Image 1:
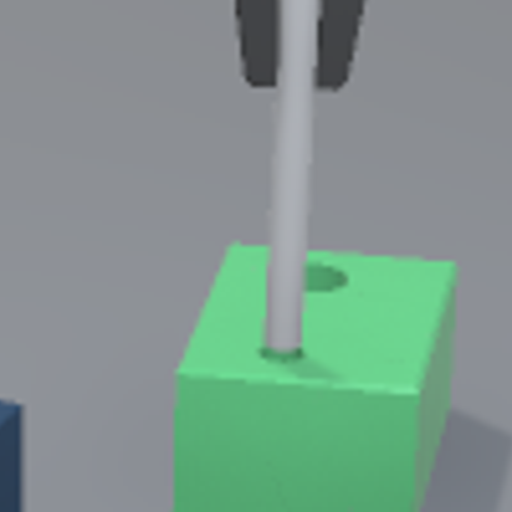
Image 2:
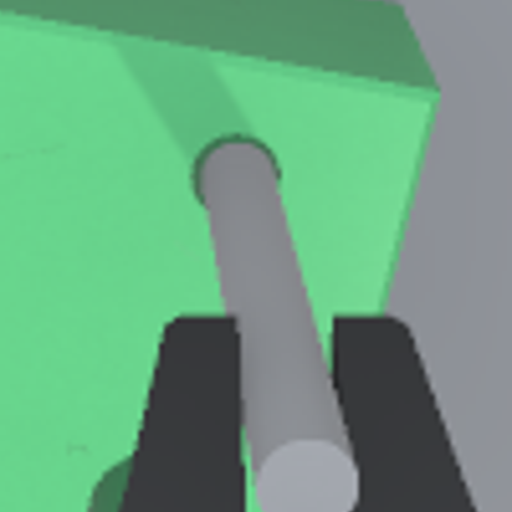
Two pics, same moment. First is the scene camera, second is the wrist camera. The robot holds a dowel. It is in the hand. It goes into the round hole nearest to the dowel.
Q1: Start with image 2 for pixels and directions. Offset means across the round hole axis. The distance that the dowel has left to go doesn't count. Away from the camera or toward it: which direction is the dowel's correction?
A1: Away from the camera.
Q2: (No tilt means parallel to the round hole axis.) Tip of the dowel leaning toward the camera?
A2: No
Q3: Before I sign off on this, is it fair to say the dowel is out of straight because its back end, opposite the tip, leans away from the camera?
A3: No
